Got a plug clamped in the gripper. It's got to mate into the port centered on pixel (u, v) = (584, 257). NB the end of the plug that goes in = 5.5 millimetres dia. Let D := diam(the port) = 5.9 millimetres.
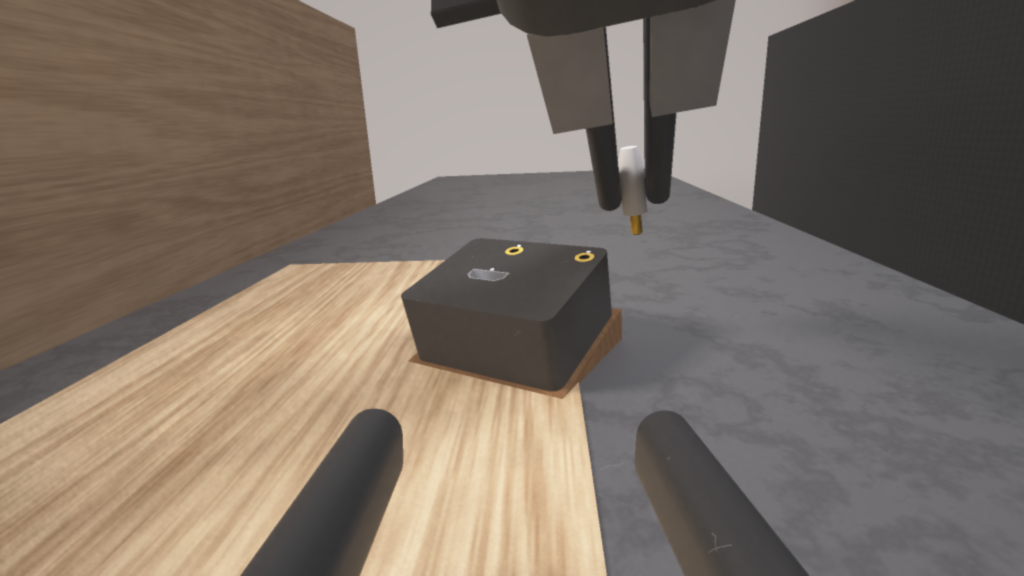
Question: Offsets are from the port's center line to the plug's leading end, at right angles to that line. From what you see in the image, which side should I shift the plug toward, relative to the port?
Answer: The left
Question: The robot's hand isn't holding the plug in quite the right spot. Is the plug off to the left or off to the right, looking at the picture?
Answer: It's off to the right.
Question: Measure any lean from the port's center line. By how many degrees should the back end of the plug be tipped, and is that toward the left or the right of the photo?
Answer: 2.5°, toward the right.
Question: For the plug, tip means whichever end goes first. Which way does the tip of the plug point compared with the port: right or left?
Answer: Right
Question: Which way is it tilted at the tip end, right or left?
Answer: right
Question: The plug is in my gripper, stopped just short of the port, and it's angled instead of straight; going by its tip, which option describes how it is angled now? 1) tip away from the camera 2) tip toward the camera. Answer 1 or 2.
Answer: 2
